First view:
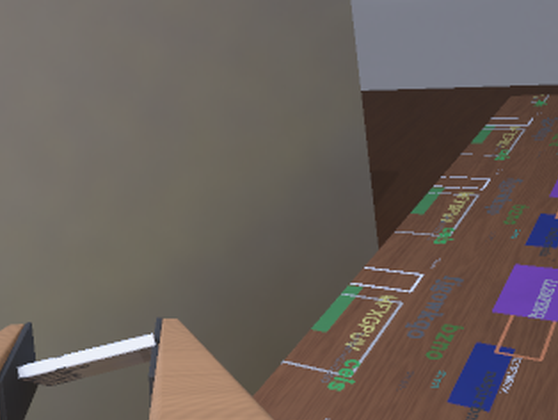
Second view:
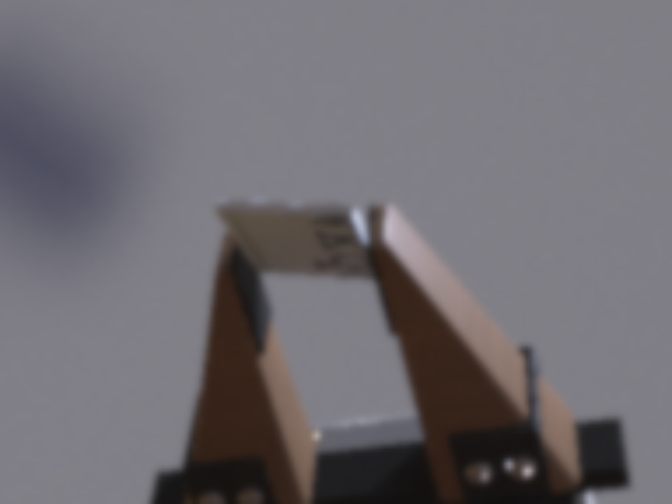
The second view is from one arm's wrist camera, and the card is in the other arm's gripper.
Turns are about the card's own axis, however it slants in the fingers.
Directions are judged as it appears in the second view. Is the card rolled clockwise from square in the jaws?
Yes
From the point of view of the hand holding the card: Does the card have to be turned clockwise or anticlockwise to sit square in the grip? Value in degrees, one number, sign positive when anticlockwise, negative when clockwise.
-12
